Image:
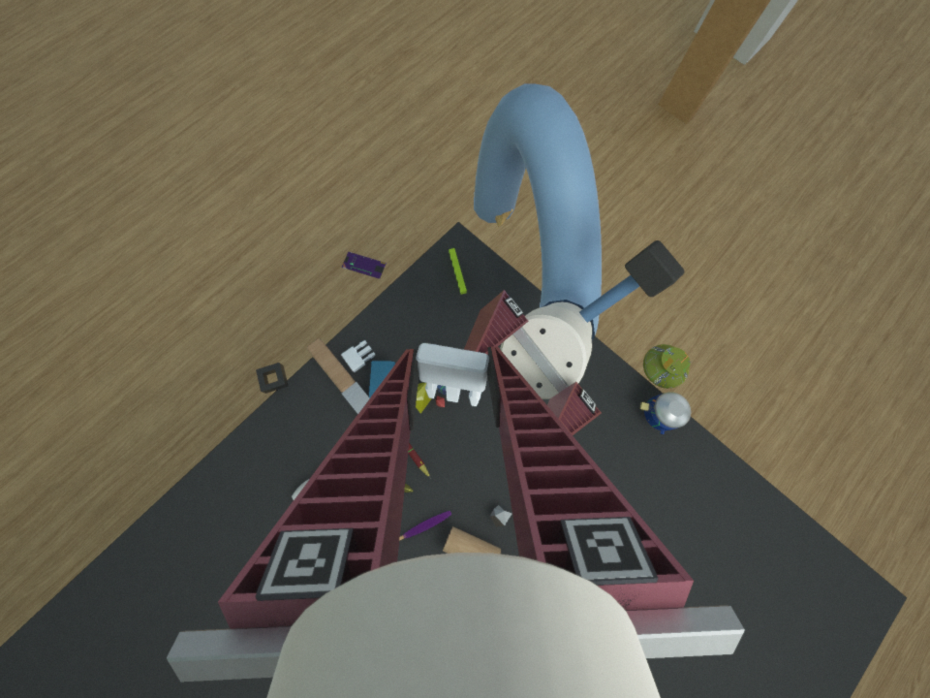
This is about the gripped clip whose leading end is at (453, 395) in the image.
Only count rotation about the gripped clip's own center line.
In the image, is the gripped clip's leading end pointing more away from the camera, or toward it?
away
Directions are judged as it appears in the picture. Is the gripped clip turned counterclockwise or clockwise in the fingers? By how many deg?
clockwise, 14 degrees
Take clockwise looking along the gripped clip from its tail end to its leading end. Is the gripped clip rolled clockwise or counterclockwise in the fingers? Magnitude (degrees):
clockwise, 14 degrees
